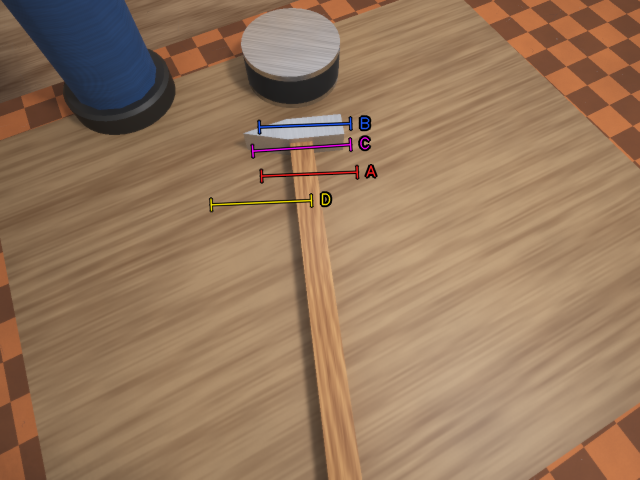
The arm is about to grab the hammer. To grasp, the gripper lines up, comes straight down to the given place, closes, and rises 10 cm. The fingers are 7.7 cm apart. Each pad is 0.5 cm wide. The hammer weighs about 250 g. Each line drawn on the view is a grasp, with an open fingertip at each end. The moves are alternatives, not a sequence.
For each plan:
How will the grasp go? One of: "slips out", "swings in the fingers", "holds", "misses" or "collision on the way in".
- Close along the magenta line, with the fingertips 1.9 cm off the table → misses
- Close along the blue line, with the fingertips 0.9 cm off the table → slips out
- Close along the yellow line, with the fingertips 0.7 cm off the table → collision on the way in
